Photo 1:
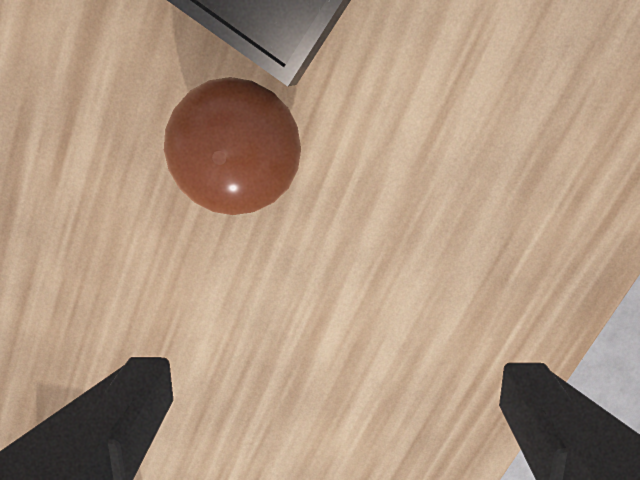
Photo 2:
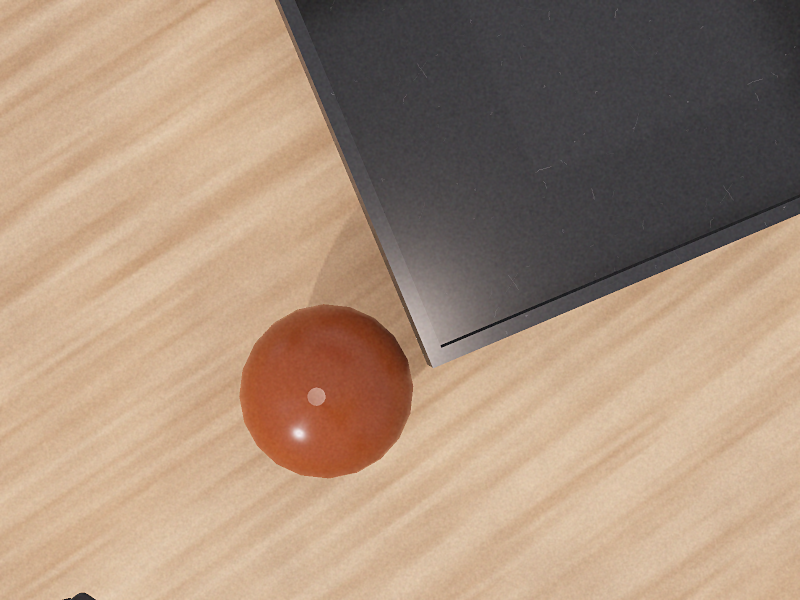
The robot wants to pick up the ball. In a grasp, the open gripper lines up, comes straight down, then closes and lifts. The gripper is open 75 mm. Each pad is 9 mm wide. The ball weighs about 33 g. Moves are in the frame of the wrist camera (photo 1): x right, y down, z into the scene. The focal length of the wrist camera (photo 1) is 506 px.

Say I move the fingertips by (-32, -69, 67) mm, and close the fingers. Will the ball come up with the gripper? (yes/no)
yes
